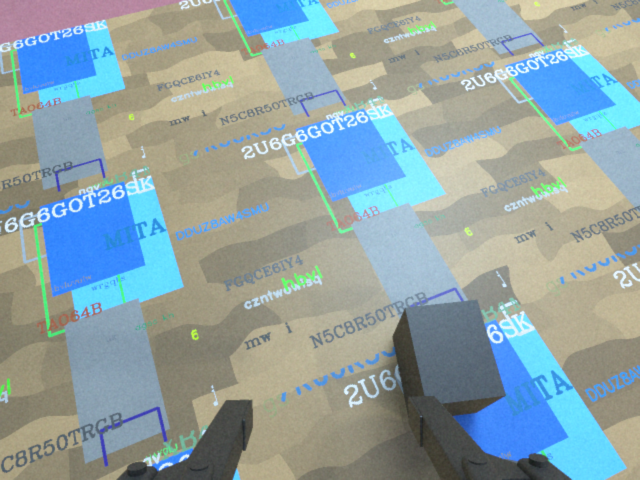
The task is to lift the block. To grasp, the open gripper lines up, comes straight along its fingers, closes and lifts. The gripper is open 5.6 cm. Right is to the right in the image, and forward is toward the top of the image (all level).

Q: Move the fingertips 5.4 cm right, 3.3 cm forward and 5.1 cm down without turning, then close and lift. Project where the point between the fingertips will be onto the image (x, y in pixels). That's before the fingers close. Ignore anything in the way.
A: [438, 358]

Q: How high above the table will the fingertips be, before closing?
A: 2.2 cm

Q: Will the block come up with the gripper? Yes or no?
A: Yes
